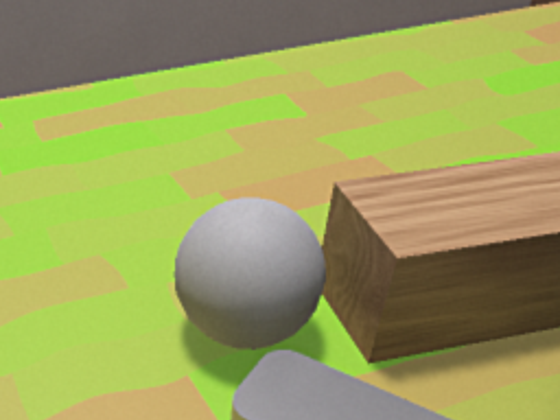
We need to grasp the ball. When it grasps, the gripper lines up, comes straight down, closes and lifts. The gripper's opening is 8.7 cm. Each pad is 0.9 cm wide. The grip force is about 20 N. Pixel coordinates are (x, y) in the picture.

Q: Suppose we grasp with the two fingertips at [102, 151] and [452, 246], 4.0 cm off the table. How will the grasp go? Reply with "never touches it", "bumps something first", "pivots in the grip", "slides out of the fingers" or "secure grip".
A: never touches it
